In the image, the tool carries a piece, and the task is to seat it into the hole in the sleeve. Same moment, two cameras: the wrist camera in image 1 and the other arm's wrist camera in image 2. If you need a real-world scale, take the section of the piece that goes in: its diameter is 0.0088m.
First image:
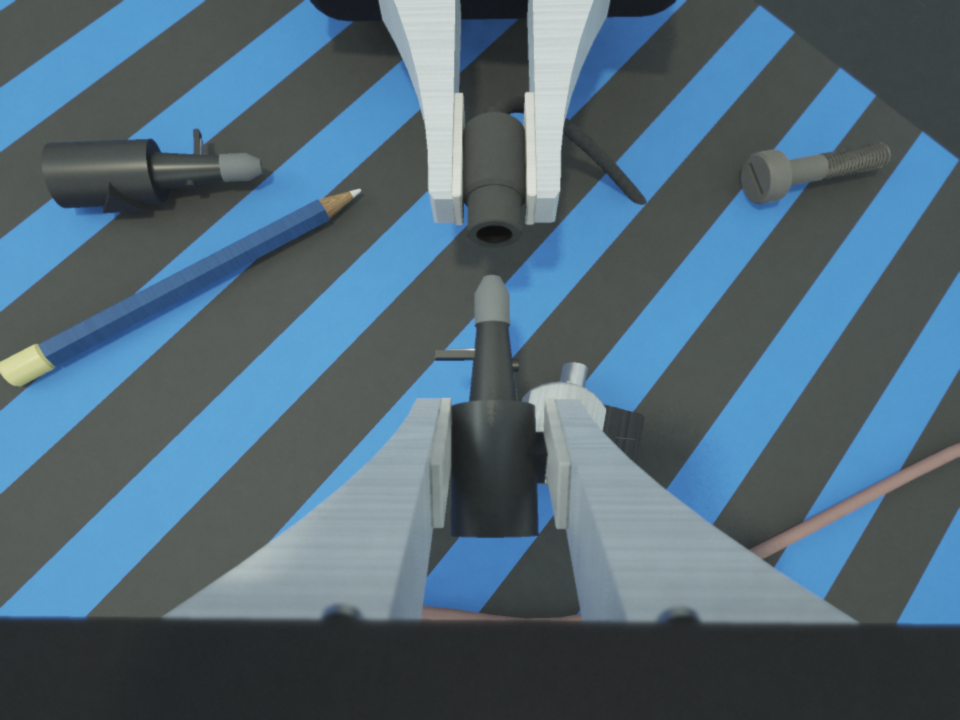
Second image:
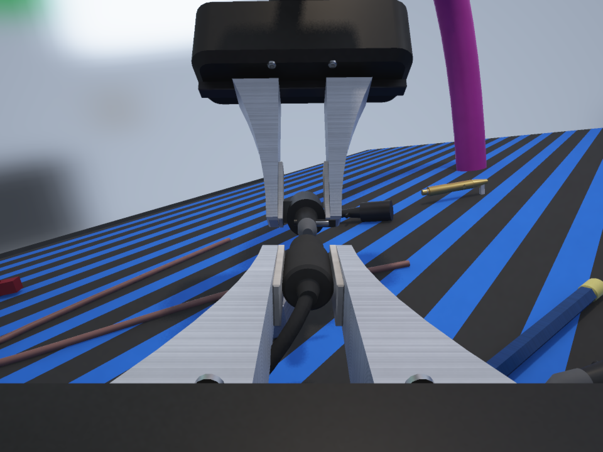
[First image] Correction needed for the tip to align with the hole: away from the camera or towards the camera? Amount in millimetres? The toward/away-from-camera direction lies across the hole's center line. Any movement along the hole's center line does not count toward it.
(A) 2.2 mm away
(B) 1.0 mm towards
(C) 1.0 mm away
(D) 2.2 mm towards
A
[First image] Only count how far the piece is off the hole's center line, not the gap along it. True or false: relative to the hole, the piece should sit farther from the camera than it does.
True
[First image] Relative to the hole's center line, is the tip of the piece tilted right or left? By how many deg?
1 degree left
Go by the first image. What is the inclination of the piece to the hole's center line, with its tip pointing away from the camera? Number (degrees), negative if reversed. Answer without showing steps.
-6
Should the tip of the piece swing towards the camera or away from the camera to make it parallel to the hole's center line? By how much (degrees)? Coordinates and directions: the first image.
6 degrees away
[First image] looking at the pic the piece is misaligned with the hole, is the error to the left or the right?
to the left
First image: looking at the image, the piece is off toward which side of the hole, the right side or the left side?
the left side
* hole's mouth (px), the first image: [494, 234]
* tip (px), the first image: [491, 278]
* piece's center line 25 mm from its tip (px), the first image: [492, 375]
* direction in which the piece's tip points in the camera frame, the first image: [-0.01, -0.97, 0.22]
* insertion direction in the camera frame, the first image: [0.01, -0.94, 0.33]
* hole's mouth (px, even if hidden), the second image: [306, 250]
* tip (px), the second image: [307, 233]
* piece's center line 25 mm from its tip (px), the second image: [306, 221]
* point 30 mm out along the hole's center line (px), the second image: [305, 225]
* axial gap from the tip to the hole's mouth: 13.7 mm
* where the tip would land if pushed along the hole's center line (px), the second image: [308, 245]
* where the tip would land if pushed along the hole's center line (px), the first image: [491, 230]
